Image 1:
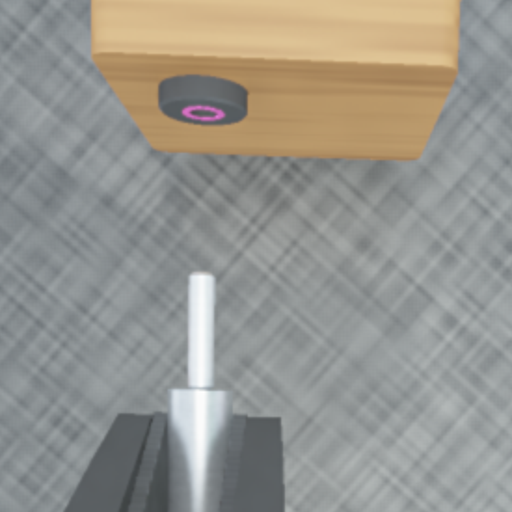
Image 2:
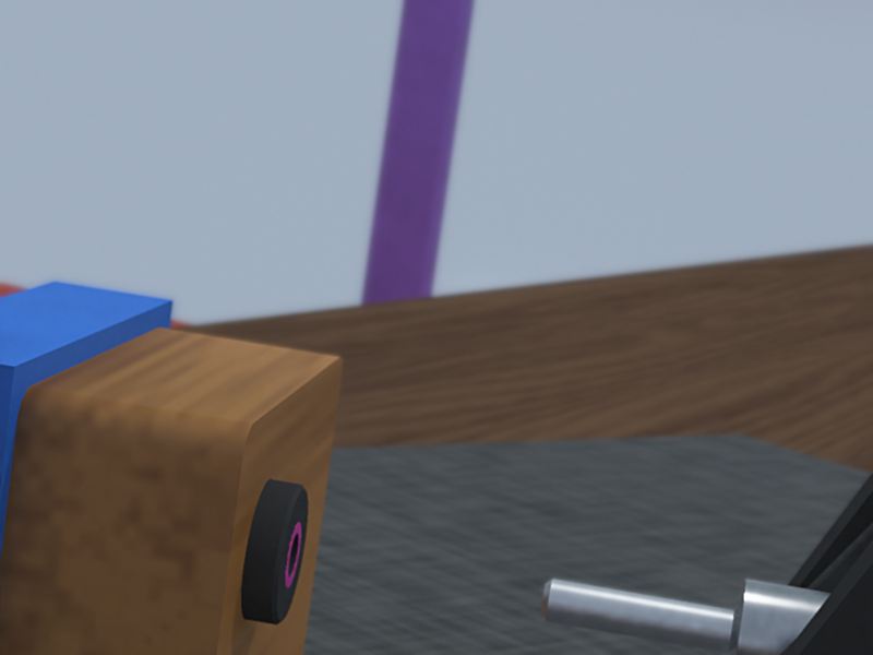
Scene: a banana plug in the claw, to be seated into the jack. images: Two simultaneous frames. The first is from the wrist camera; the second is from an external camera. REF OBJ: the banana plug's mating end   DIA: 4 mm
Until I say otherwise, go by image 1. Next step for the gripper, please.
It's lined up and straight, so slide it straight in.

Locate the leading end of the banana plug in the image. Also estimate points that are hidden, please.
[201, 272]

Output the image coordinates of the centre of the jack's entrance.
[203, 113]

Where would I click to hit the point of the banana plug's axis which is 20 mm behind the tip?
[200, 403]

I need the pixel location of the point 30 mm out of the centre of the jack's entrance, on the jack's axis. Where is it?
[201, 314]

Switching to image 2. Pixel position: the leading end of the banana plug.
[542, 598]

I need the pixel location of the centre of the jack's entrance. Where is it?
[293, 555]

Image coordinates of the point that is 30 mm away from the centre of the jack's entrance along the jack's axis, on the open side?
[610, 609]

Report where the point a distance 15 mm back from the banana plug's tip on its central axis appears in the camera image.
[704, 627]

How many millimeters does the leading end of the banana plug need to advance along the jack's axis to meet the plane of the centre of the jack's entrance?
23.7 mm

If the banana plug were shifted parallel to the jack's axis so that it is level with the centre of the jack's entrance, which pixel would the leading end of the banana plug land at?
[292, 555]

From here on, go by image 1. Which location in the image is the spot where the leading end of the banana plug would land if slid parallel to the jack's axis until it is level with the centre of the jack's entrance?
[203, 113]

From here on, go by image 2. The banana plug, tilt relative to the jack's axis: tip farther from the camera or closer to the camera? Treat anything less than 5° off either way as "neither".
neither
